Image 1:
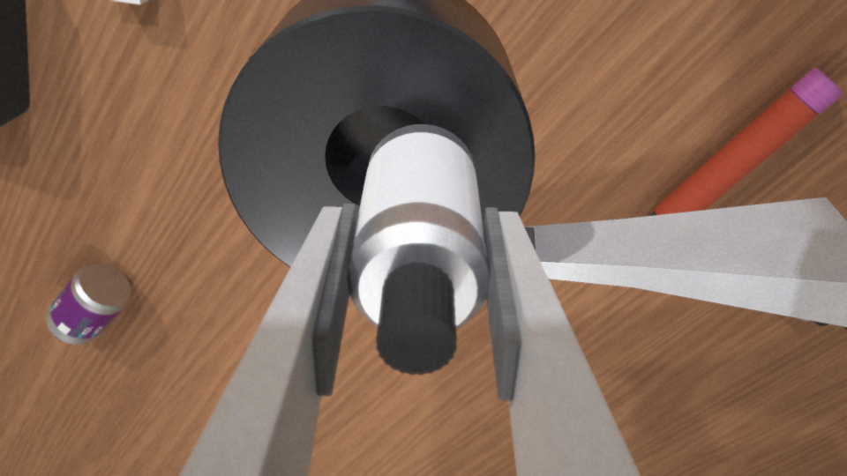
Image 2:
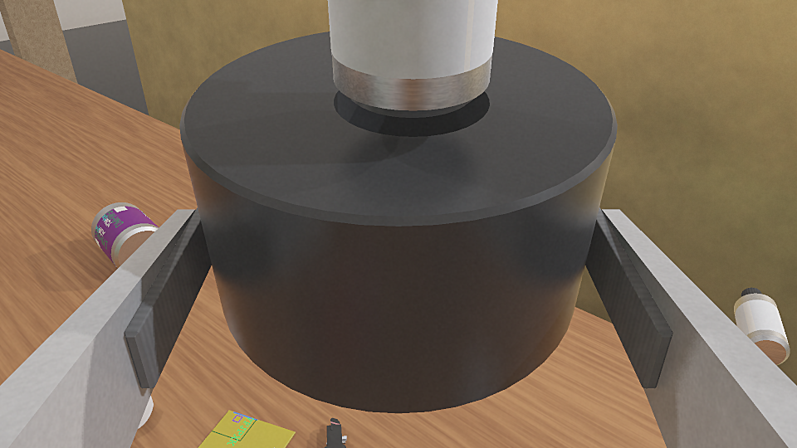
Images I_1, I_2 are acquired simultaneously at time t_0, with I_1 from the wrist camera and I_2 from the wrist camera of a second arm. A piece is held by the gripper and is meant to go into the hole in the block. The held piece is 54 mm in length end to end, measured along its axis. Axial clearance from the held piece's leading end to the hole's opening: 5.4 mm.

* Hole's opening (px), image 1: (382,161)
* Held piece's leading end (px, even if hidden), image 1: (421,170)
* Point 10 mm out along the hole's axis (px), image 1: (379,182)
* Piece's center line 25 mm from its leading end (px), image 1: (419,234)
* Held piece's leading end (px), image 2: (411,89)
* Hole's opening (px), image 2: (411,99)
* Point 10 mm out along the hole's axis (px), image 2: (412,37)
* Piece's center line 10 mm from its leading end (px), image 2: (412,18)
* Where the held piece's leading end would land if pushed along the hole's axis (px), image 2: (410,123)
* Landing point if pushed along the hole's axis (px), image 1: (421,159)
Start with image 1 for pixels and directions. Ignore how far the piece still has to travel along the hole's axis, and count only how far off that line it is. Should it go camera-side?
No.
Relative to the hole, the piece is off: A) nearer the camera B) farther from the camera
A
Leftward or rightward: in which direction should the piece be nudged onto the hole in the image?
Leftward
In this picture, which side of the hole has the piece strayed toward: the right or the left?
It has strayed toward the right.
